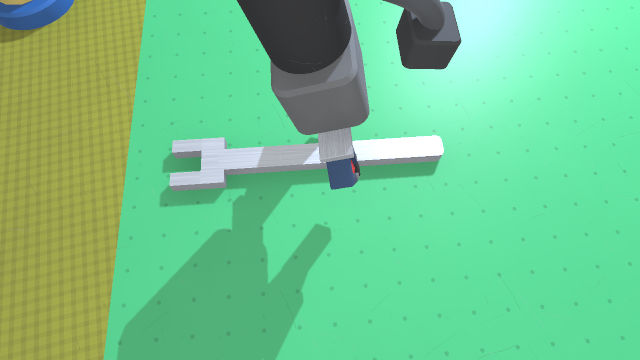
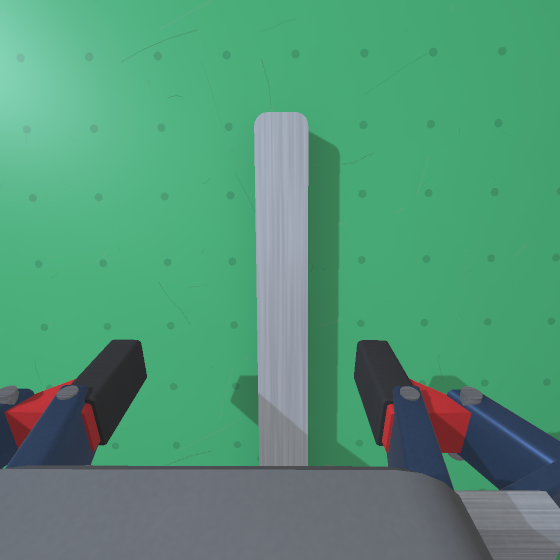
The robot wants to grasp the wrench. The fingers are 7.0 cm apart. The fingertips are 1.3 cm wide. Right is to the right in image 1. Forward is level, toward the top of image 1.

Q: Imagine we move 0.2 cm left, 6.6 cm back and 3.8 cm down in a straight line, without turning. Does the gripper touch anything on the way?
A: Yes
